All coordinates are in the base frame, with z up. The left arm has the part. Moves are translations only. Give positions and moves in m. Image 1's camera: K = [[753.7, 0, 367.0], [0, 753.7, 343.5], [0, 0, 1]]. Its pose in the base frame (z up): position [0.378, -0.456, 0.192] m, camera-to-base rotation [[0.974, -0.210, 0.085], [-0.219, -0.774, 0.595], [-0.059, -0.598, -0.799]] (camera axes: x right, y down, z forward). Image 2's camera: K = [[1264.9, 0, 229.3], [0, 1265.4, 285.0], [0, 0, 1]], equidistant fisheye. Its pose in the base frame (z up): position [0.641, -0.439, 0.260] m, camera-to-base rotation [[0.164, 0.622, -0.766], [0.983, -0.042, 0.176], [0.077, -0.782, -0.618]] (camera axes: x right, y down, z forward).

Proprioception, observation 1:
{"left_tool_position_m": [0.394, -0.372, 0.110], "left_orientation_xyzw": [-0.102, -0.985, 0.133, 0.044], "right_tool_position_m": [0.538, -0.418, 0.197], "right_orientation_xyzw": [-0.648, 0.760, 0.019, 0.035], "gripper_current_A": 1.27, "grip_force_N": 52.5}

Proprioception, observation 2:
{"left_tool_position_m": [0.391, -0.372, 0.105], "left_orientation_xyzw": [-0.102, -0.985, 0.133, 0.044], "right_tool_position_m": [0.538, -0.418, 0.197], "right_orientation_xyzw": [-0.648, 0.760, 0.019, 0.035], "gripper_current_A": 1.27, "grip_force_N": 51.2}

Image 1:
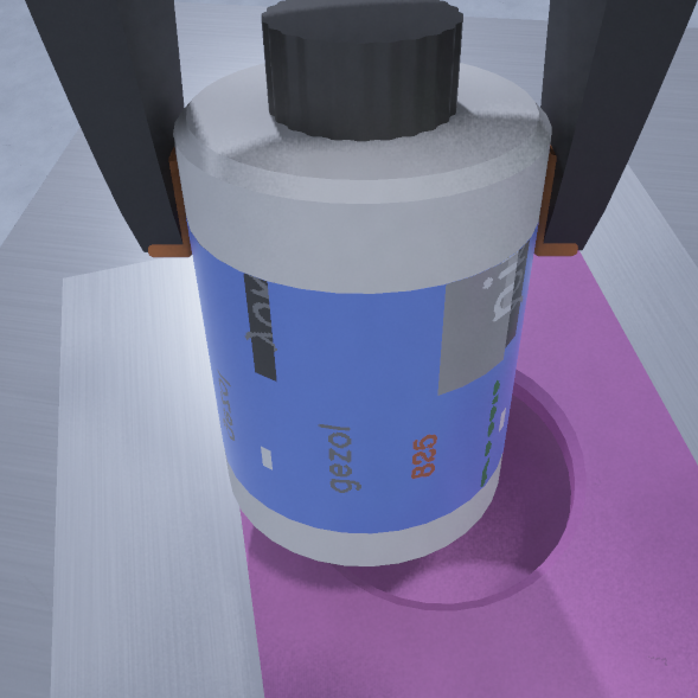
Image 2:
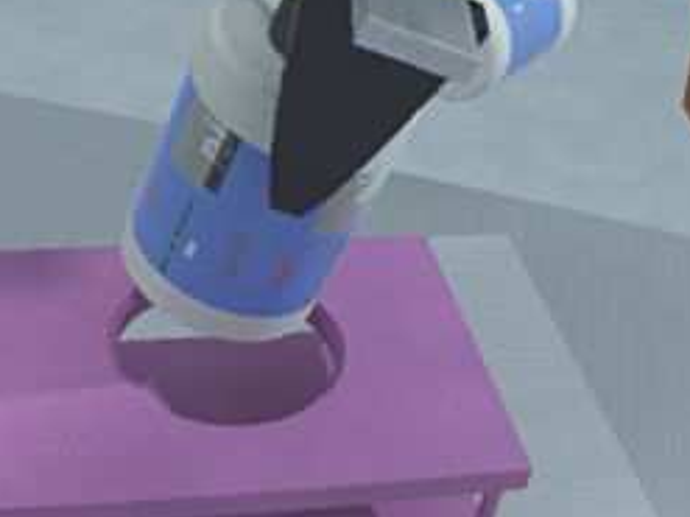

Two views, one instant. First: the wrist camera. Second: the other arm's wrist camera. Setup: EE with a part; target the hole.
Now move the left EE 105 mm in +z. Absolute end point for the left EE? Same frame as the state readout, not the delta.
[0.391, -0.372, 0.210]
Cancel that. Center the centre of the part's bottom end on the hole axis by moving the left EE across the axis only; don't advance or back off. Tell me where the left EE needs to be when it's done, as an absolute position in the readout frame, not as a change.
[0.407, -0.371, 0.105]
